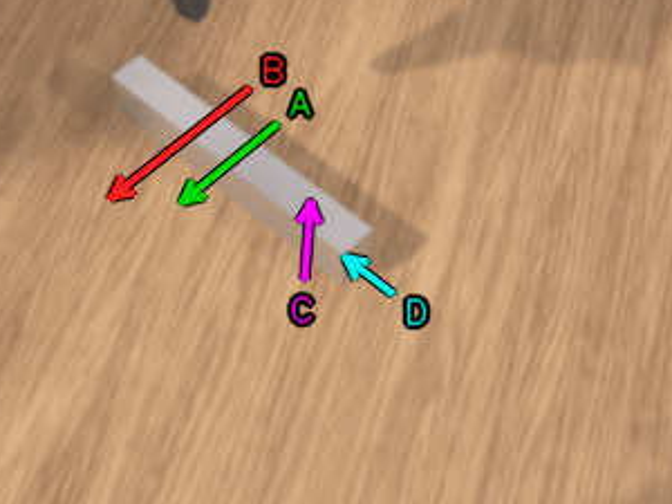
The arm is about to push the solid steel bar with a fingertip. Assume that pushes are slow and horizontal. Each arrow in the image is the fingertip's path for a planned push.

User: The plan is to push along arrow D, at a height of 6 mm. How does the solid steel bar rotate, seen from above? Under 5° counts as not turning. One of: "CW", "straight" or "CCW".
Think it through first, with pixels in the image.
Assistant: The push goes from [391, 293] to [346, 258].
In the image, it goes mostly left.
The center of mass is at [237, 165]. Projected to the push's height, it's at [238, 174].
The push's line passes through the center of mass.
Pushing left, through the center of mass, slides it with almost no turn.
Answer: straight
